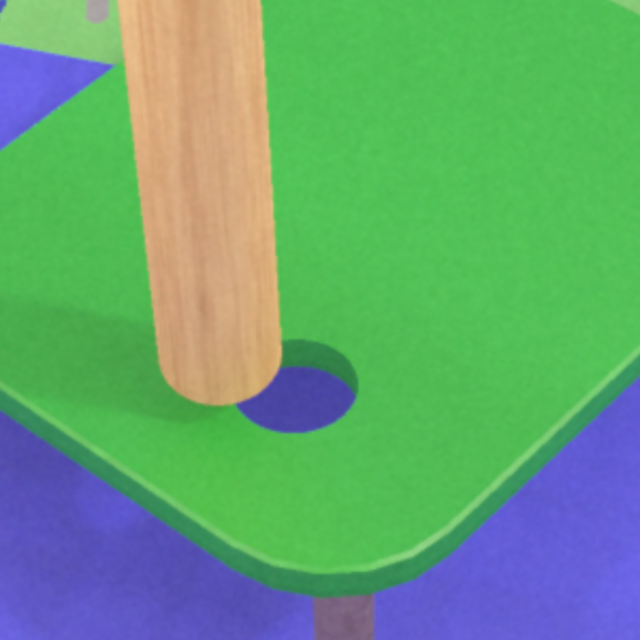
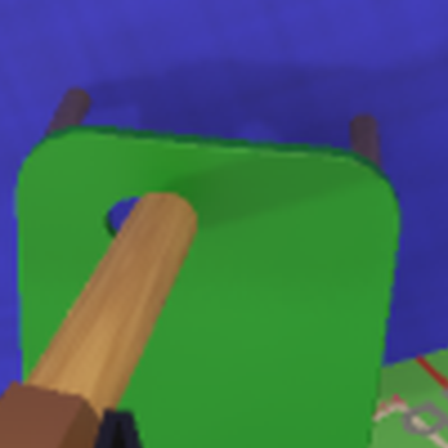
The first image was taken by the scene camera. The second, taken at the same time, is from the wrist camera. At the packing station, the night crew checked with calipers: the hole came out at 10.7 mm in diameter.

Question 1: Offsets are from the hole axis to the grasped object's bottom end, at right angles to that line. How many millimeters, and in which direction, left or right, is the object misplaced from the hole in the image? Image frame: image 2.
3.6 mm, right

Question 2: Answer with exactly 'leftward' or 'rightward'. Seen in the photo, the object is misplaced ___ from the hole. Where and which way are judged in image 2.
rightward

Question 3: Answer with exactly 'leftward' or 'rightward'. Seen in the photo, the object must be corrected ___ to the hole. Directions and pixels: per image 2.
leftward

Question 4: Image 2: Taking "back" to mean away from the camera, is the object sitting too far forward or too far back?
too far forward

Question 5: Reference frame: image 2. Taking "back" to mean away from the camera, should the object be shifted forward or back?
back

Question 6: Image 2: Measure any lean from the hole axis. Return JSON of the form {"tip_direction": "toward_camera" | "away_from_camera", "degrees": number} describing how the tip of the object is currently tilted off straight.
{"tip_direction": "away_from_camera", "degrees": 5}

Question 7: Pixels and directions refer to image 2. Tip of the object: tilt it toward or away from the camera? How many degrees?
Toward, 5°

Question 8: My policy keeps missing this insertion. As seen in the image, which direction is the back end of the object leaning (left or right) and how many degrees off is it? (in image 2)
Left, 6 degrees

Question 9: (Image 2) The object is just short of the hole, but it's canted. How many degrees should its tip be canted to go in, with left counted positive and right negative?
+6°

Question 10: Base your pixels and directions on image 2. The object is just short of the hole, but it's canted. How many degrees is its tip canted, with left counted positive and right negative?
-6°
